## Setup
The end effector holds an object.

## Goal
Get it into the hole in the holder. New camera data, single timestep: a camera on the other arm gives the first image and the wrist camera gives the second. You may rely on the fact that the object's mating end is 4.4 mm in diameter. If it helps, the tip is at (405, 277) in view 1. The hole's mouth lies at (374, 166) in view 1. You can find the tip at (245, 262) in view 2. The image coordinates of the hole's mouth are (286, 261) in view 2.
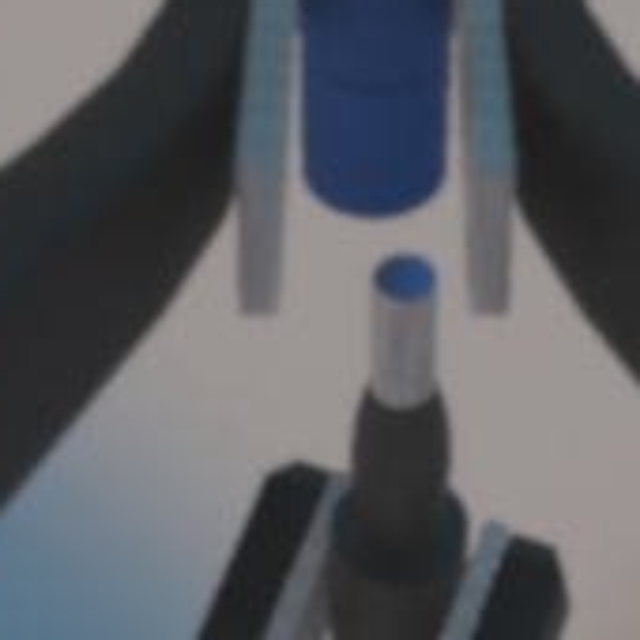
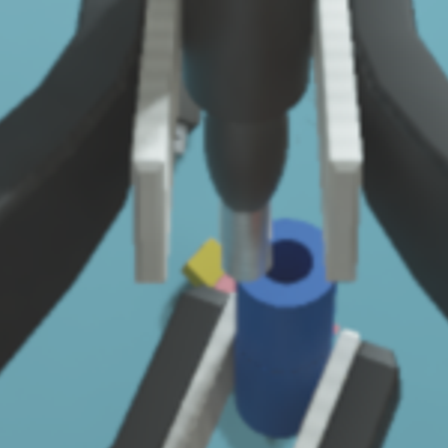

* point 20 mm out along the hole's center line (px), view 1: (372, 369)
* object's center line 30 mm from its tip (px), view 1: (398, 559)
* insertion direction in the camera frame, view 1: [0.04, -0.78, -0.62]
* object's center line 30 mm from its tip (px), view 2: (247, 40)
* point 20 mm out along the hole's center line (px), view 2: (291, 126)
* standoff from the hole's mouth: 0.53 cm
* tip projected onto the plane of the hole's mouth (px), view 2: (245, 295)
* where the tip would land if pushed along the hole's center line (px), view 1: (406, 220)
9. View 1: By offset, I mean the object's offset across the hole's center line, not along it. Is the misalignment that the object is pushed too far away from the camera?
No
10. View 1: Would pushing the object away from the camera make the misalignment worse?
No
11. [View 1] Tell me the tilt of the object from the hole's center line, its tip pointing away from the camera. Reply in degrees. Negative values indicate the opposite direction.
0
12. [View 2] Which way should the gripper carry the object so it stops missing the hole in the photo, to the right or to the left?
It should carry it to the right.
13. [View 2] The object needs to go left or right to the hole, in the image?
Right
